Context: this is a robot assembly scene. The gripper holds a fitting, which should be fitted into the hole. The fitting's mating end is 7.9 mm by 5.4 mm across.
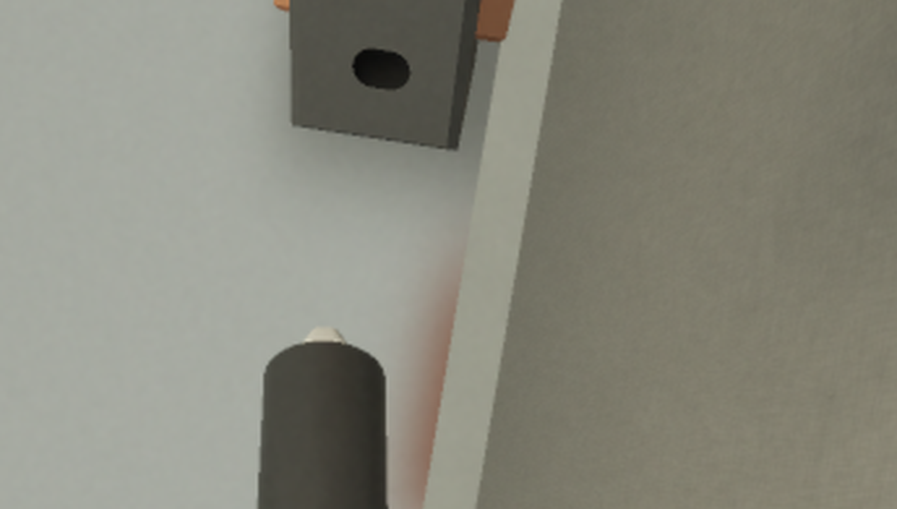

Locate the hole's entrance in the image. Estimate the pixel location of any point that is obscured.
(381, 69)

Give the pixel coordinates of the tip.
(325, 335)

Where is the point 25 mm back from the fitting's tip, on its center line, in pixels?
(323, 482)

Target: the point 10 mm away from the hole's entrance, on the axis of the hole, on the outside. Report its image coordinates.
(370, 111)

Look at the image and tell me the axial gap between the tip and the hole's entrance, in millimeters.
47.0 mm

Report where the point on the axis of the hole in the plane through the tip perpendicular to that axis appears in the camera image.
(322, 289)

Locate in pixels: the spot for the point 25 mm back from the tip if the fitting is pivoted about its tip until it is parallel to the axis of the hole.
(288, 479)

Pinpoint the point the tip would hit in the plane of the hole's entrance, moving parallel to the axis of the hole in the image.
(381, 118)

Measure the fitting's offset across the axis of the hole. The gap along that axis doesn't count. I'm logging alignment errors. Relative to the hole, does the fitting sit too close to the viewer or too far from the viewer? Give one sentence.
It sits too far from the viewer.

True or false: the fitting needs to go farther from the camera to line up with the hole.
False

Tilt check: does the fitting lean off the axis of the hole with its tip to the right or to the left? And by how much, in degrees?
Left, 10 degrees

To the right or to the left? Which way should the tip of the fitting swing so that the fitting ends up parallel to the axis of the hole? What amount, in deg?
Right, 10 degrees
